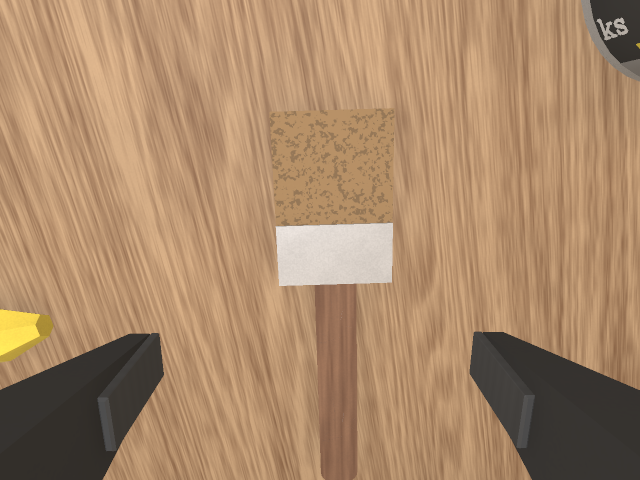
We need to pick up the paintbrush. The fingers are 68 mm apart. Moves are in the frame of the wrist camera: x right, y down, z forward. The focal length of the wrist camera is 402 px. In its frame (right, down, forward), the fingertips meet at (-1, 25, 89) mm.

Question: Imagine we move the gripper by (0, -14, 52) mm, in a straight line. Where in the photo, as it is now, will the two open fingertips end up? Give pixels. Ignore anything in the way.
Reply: (219, 272) and (413, 271)

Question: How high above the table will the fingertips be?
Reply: 41 mm

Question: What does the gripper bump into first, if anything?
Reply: Nothing
